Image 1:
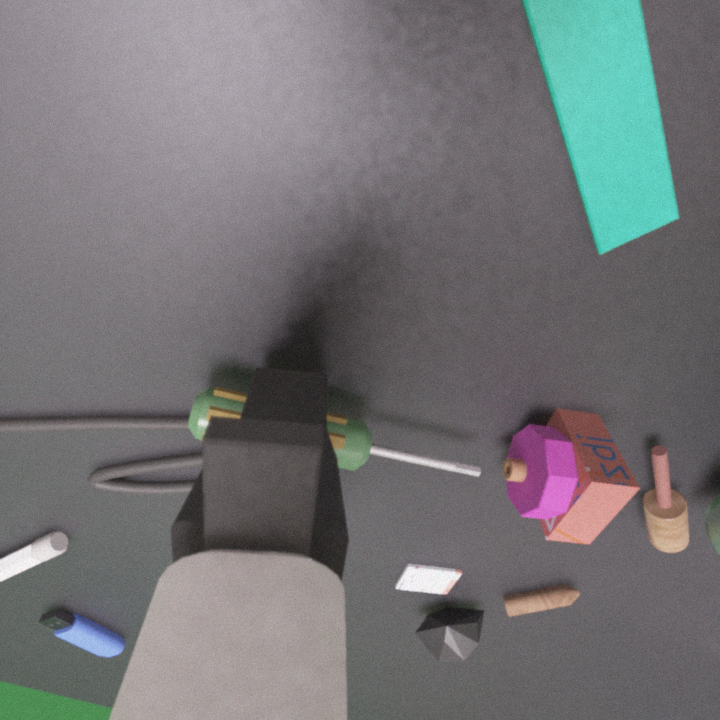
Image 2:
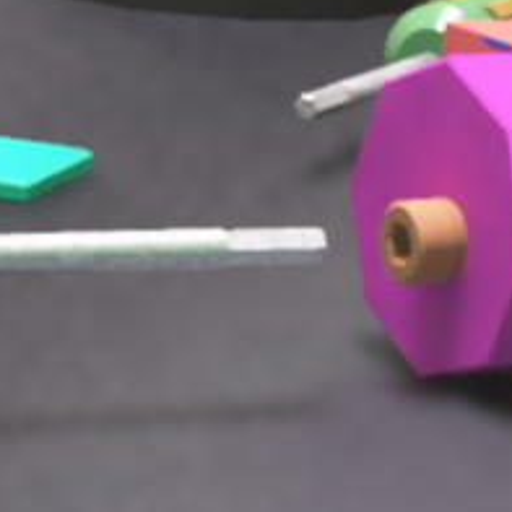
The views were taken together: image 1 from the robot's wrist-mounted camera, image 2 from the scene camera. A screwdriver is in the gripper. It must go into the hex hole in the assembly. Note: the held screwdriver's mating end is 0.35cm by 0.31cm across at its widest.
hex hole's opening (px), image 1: (507, 468)
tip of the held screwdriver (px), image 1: (478, 471)
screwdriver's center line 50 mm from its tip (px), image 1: (345, 443)
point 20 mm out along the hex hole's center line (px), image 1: (454, 462)
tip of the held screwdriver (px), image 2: (320, 245)
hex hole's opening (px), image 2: (398, 243)
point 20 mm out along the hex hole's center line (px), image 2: (216, 256)
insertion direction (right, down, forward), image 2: [0.84, -0.10, 0.54]
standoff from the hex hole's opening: 10.2 mm
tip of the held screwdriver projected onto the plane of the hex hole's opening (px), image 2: (412, 239)
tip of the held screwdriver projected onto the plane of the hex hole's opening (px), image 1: (505, 475)

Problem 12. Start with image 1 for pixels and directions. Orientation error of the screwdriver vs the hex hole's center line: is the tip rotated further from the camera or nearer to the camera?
further

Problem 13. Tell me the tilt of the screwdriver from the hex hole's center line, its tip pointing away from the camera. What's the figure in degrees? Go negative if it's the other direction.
5

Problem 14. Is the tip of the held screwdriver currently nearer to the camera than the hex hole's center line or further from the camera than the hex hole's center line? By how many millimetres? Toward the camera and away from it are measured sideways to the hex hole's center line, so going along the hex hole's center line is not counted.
further, 1.0 mm

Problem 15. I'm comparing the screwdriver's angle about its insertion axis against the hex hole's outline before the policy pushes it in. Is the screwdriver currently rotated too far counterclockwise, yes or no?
Yes.

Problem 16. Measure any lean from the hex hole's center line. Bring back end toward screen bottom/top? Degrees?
Toward screen bottom, 5°

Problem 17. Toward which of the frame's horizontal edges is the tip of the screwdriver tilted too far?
Toward the bottom edge

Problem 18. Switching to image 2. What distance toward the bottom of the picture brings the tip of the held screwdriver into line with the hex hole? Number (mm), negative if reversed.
0.3

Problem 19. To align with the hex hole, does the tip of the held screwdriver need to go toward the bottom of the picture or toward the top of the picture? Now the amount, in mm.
down, 0.3 mm
